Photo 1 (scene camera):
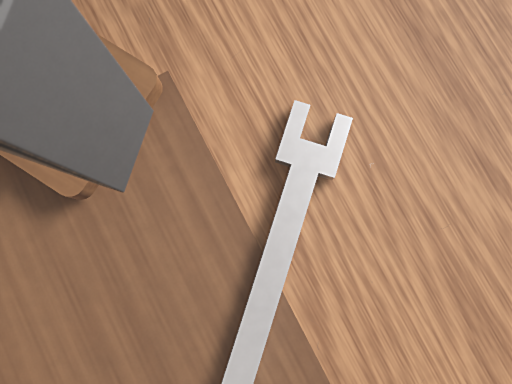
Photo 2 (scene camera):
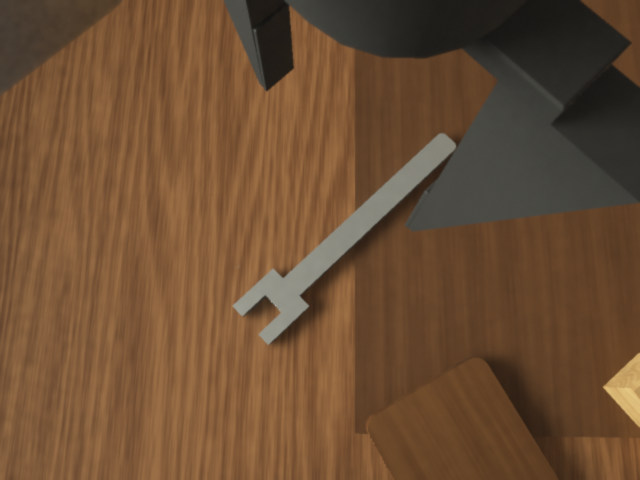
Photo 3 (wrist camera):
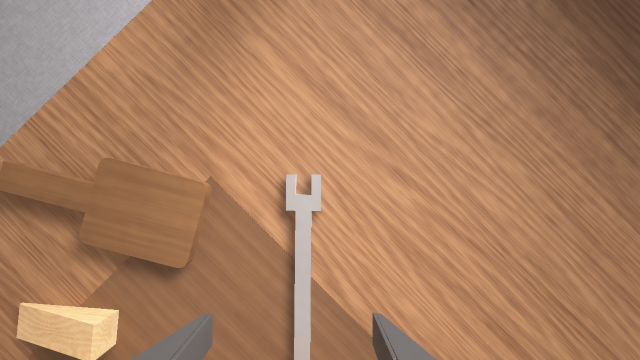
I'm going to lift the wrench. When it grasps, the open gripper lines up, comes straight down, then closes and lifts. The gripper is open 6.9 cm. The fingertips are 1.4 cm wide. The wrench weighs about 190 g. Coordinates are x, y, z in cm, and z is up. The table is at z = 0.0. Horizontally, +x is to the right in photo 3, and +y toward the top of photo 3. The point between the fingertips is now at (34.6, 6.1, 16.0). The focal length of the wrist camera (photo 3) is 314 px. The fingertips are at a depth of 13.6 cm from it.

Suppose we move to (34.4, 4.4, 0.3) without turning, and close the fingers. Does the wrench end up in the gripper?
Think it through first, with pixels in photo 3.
Open fingertips: (265, 269) and (339, 269)
Their height above the table: 0.3 cm
Way in: clear.
The fingers overlap it by 0.5 cm from their tips.
Width at the pads: 1.4 cm
Once gripped, the pads press on it head-on.
Weight: about 190 g
Center of mass: (303, 259), 0.9 cm horizontally from the middle of where it's gripped
The pads can hold that.
Answer: Yes

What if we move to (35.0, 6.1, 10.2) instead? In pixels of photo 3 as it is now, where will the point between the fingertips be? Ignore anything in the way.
(305, 285)

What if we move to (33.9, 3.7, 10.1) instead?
(288, 323)
